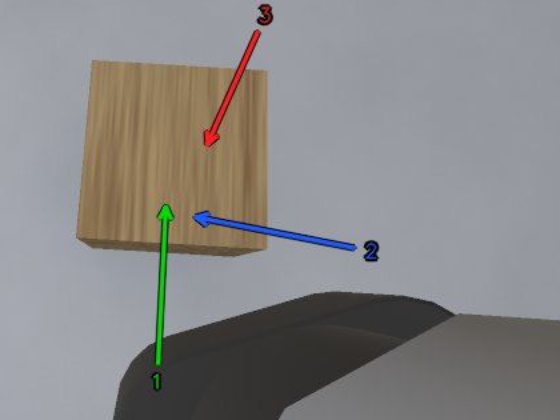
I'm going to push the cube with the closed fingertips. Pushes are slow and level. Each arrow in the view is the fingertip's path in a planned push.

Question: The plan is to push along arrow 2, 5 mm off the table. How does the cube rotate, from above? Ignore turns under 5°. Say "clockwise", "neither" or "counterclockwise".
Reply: clockwise

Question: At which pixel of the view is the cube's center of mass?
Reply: (170, 169)

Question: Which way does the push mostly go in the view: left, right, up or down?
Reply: left

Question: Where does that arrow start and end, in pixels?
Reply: From (353, 247) to (196, 217)
